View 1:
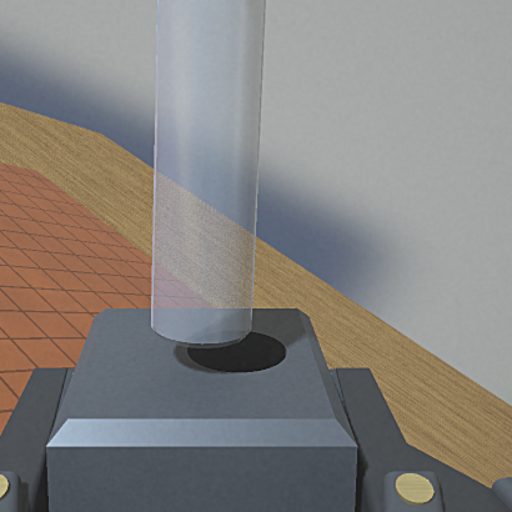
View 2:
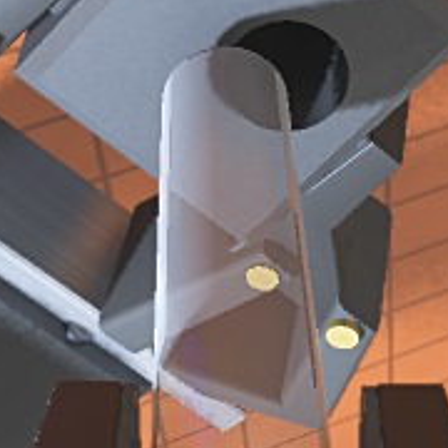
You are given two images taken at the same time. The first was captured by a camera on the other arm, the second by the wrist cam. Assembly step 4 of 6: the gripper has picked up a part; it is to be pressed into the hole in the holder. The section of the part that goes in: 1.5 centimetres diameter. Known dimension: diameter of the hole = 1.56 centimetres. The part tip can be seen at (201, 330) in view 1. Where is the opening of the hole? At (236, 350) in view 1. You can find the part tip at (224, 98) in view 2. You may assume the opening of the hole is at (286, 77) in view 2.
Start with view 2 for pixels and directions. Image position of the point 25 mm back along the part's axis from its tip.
(230, 212)
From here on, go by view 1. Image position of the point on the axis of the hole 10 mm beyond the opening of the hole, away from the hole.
(237, 289)
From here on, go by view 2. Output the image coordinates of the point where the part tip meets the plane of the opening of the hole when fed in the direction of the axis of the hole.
(225, 77)
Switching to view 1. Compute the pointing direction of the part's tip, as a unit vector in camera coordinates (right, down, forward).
[-0.03, 0.99, 0.16]
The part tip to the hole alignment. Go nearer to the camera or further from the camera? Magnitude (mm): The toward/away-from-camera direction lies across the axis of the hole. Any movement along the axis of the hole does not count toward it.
5.2 mm further
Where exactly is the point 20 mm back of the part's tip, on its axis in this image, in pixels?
(205, 198)
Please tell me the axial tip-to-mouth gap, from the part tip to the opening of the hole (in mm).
5.4
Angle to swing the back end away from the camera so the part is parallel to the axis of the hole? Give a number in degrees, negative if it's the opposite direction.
-1.4
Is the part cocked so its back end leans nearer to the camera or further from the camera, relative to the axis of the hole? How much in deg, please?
1.4° further
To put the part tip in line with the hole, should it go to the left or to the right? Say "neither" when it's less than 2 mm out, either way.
Right
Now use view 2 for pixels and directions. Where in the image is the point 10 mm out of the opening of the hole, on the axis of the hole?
(288, 116)
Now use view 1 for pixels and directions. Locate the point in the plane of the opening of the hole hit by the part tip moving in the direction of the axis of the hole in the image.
(201, 364)
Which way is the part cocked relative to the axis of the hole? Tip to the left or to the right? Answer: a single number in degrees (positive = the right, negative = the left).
-1.7
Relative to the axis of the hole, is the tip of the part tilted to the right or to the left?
Left
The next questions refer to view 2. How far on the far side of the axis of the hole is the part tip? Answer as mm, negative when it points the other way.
0.0
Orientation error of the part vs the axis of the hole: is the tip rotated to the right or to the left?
Left
